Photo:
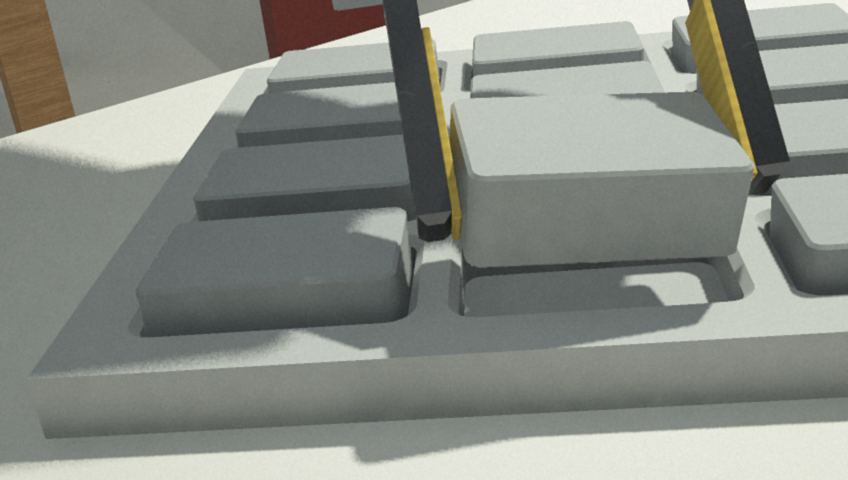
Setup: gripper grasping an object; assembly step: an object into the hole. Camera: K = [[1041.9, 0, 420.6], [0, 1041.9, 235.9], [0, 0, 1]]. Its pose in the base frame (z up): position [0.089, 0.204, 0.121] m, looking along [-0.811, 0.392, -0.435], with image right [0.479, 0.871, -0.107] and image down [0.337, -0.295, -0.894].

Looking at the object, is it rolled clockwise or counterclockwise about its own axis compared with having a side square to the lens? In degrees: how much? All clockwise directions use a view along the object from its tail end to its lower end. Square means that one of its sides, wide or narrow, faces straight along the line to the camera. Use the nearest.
16° counterclockwise
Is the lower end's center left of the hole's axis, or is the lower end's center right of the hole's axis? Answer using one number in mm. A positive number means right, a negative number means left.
-1.1
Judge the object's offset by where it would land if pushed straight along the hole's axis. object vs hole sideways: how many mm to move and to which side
1.1 mm, right
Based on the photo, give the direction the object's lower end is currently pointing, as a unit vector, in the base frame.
[-0.17, -0.04, -0.98]
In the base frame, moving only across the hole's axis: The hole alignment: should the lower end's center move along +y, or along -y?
+y
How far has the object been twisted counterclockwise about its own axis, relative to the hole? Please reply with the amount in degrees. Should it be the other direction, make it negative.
+8
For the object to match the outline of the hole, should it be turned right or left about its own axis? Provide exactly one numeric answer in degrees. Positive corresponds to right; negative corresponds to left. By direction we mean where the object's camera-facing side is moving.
-8
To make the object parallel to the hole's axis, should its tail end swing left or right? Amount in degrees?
8° left
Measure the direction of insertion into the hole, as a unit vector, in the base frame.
[0.00, 0.00, -1.00]
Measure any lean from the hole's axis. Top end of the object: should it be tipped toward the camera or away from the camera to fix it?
away
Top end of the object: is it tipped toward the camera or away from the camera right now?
toward
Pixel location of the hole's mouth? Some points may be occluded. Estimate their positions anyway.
(592, 261)
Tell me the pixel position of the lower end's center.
(585, 218)
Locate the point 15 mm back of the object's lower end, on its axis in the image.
(592, 155)
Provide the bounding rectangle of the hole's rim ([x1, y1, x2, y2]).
[456, 215, 748, 313]
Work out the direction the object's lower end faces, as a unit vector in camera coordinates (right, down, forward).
[-0.01, 0.84, 0.55]
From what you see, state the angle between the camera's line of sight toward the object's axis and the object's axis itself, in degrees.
58
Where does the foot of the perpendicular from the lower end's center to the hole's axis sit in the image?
(590, 216)
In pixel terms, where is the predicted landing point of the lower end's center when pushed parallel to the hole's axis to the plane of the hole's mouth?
(587, 263)
